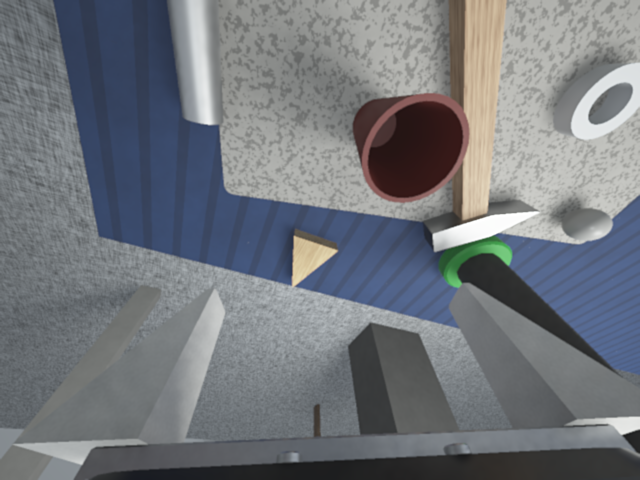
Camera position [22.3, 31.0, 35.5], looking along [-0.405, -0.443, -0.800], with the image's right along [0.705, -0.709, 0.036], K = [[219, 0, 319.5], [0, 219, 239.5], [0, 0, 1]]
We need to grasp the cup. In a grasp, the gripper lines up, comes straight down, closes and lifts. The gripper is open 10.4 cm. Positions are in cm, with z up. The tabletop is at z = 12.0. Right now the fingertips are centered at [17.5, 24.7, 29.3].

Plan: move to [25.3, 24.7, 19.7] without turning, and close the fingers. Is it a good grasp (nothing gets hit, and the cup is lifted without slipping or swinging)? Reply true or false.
true
